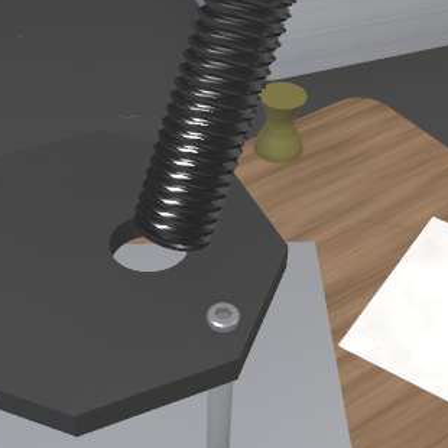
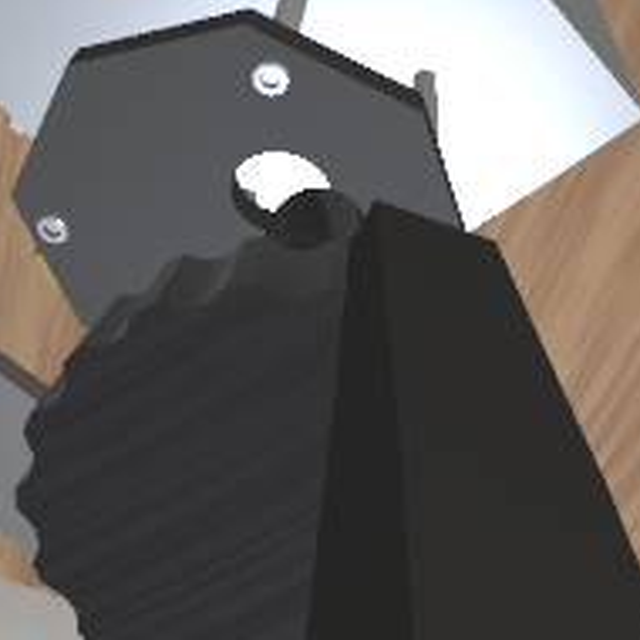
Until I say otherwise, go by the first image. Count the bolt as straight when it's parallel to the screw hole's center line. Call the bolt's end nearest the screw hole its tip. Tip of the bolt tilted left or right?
Left
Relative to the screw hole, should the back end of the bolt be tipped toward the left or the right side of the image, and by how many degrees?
Toward the left side, 18 degrees
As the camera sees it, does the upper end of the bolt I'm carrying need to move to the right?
No
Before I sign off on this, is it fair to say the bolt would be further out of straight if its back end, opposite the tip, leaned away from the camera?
Yes
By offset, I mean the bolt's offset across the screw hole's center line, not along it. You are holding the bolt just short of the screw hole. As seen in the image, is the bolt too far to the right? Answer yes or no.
Yes
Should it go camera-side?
No.
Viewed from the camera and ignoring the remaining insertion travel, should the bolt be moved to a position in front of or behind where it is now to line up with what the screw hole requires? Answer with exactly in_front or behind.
behind
